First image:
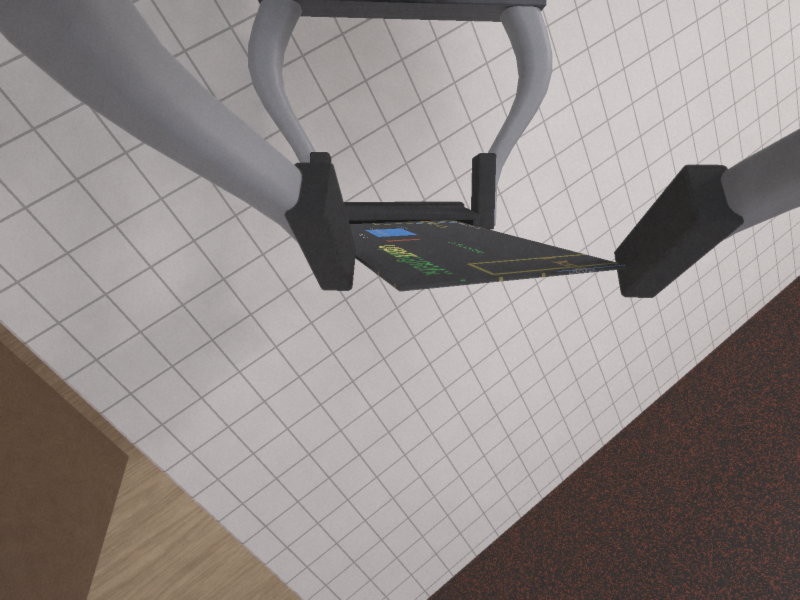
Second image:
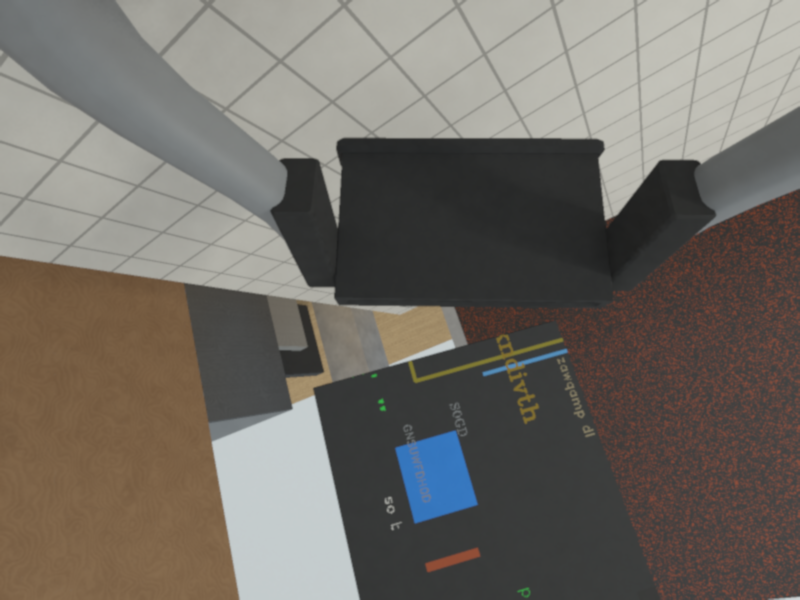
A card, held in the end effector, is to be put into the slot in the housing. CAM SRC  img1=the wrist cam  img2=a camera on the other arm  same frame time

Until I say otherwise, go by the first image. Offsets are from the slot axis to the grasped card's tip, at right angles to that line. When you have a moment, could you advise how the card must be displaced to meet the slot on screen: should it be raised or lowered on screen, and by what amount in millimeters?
Lowered, 1 mm
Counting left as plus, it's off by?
8 mm
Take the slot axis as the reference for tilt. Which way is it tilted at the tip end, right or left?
left
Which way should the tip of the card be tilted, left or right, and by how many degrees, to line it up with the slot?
Right, 16 degrees
